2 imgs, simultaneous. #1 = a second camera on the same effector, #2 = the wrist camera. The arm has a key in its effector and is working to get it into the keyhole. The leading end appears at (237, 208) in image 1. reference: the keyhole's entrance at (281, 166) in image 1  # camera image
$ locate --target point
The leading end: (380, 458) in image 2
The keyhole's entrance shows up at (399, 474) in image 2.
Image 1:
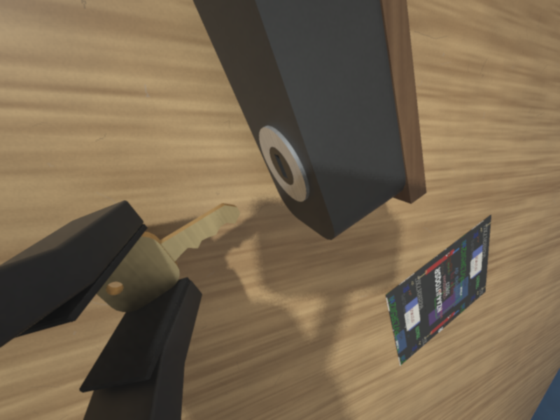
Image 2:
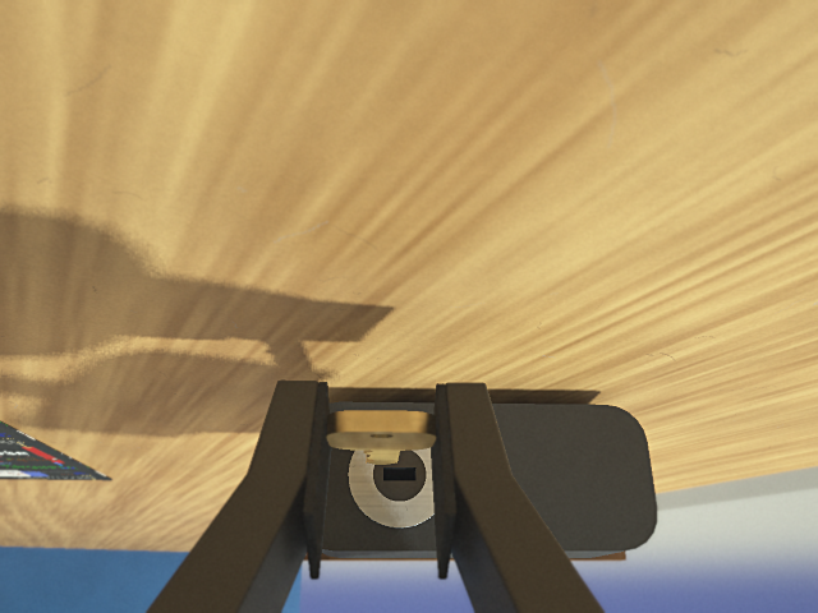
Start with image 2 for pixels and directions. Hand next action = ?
Tilt the key's rear end 2.8° toward the top of the picture, pivoting on its leading end. Move the key 5.0 mm to the right. Then push it straight in.
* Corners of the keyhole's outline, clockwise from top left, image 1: (274, 153), (278, 155), (288, 178), (283, 176)
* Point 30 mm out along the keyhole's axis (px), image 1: (197, 215)
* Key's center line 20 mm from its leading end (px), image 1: (179, 244)
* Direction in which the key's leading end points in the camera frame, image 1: [0.81, -0.52, 0.26]
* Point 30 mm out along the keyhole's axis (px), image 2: (403, 449)
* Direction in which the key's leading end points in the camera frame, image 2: [-0.05, 0.37, 0.93]
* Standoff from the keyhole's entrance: 18.8 mm
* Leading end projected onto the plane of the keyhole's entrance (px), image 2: (380, 473)
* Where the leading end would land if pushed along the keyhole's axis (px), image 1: (286, 179)

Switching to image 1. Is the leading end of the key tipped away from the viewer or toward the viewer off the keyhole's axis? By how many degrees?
Away, 2.7°

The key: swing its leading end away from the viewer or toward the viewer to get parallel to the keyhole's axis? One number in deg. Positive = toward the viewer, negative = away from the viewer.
2.7

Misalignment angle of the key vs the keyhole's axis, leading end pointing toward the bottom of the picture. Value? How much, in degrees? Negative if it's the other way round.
-0.9
